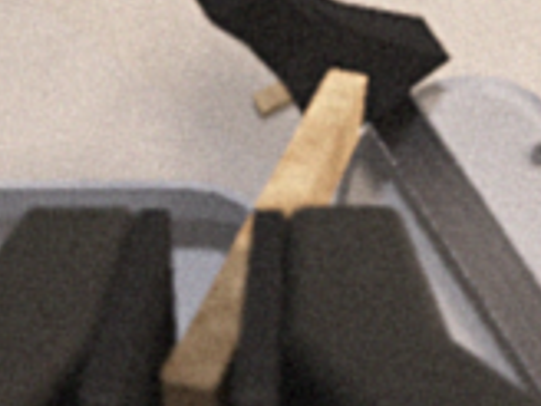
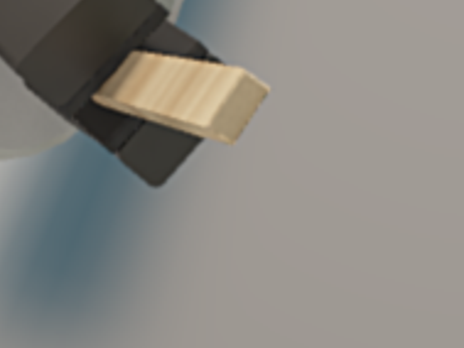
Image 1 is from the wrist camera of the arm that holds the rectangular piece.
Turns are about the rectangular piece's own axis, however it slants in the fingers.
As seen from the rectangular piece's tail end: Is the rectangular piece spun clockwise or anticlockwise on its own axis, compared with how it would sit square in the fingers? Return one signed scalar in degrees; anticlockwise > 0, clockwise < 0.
-5.2
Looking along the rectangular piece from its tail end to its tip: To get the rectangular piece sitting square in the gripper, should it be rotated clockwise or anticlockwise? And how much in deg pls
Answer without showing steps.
5.2° anticlockwise
